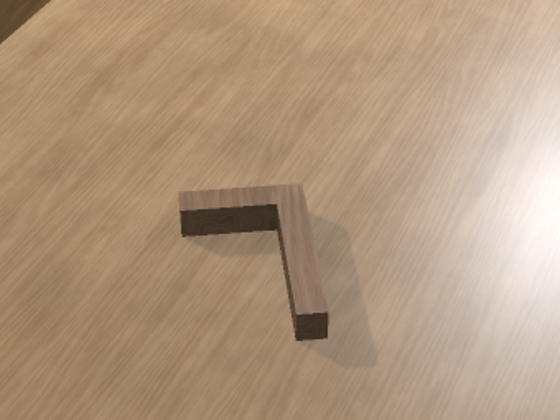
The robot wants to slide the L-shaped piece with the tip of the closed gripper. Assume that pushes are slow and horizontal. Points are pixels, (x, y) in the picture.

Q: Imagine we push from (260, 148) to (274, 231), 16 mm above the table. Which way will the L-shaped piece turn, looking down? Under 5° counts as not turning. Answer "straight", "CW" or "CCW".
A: straight
